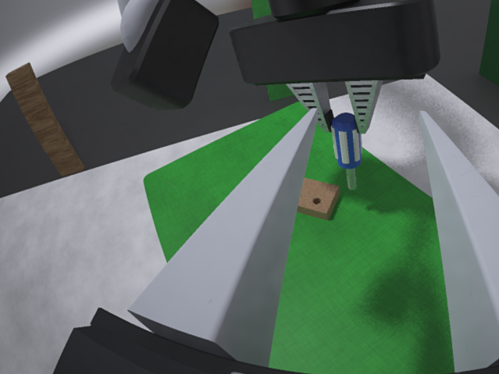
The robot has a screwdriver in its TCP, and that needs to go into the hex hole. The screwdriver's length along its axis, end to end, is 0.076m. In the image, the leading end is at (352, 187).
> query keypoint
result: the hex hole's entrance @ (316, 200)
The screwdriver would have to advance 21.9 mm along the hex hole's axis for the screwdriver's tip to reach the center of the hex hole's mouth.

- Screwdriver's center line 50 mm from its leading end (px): (347, 145)
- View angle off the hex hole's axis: 38.1 degrees
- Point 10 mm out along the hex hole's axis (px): (315, 194)
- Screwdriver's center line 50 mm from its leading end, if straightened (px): (349, 146)
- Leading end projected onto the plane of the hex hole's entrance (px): (353, 202)
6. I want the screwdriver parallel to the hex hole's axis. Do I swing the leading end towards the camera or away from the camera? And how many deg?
Away, 1.9 degrees
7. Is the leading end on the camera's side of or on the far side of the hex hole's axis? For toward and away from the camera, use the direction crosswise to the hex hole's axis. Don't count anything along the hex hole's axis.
Camera's side
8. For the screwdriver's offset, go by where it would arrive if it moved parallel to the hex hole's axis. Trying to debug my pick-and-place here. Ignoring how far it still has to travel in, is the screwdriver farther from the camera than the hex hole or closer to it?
Closer
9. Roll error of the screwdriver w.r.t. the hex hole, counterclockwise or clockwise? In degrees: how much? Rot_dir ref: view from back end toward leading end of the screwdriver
Hard to tell from this view: somewhere between 37.0 degrees clockwise and 2.0 degrees counterclockwise. A closer look or another angle would help.
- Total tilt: 2.3 degrees
